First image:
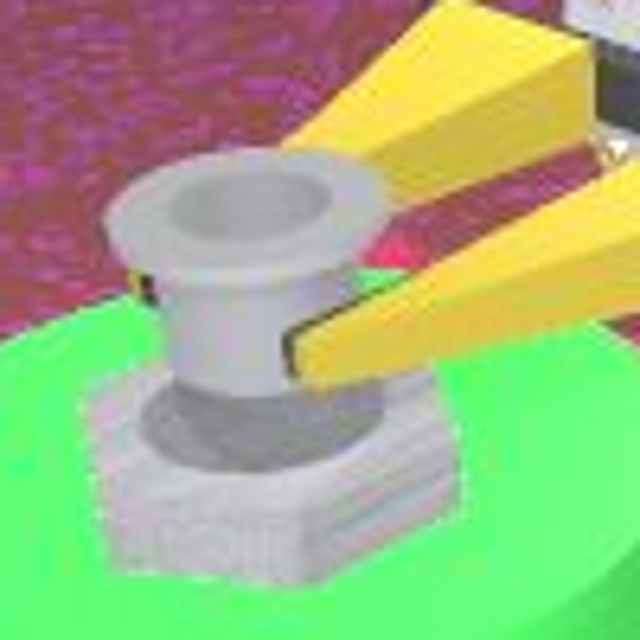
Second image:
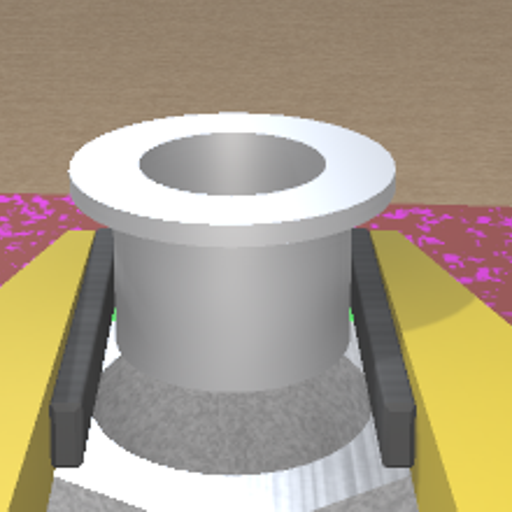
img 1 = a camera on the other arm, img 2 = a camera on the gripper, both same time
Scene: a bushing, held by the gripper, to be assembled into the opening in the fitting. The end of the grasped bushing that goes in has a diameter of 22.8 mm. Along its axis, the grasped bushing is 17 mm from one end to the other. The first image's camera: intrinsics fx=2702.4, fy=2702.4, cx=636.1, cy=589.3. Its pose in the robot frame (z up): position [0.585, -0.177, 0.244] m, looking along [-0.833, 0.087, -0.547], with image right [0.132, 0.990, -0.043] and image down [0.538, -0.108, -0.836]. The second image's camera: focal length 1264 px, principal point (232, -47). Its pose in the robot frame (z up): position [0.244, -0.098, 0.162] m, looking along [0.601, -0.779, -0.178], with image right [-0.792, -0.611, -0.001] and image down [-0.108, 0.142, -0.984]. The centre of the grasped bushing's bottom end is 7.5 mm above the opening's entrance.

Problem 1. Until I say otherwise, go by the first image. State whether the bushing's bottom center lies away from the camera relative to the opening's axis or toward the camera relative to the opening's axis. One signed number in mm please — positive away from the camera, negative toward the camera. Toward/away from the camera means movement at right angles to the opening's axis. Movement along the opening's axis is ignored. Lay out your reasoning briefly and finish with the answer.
The first image: bottom at (268, 345), opening at (264, 410)
The second image: bottom at (232, 331), opening at (231, 393)
Let g be the gap along the axis, d the offset away from the first image's camera, and s the offset to the right in the first image
s ≈ 1.4 mm
In the first image it looks 7.1 mm out along the axis: 0.88 g + 0.48 d = 7.1
In the second image it looks 0.1 mm across the axis (right is positive): 0.82 d - 0.58 s = 0.1
Solving: g = 7.5 mm, d = 1.1 mm
Final answer: +1.1
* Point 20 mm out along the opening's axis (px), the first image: (242, 250)
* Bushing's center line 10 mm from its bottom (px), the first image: (257, 265)
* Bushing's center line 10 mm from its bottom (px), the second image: (232, 234)
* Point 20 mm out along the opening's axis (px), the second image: (231, 202)
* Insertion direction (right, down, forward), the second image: [0.00, 0.98, 0.18]
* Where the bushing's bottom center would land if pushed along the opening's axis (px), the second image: (232, 402)
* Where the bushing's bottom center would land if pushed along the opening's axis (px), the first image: (275, 404)
